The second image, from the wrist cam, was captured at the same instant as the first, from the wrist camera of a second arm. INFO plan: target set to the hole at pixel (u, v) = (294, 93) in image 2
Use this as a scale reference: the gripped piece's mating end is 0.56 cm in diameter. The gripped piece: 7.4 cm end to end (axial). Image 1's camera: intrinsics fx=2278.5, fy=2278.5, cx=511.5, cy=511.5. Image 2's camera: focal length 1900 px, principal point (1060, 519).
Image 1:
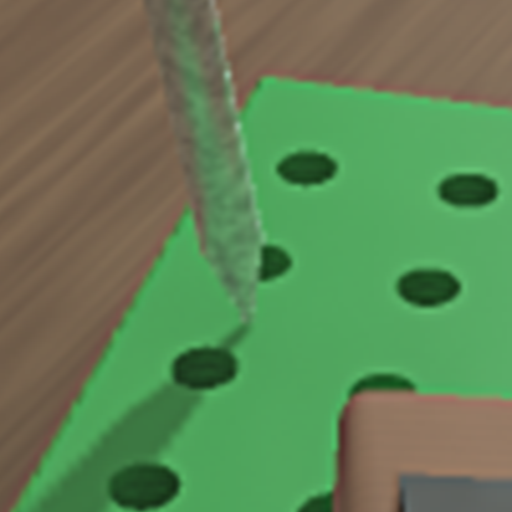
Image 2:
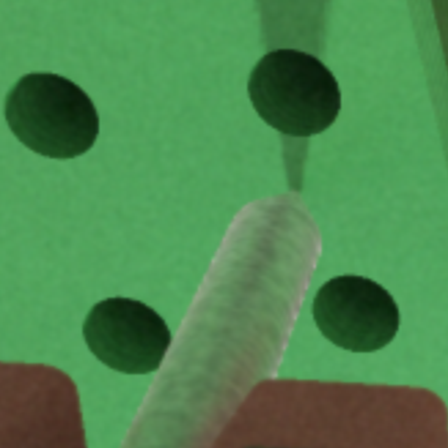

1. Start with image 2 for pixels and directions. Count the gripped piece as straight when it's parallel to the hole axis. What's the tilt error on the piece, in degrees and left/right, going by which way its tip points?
7° left
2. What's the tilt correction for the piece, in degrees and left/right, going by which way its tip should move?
7° right
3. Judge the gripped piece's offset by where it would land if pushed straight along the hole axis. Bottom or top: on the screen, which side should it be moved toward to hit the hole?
top
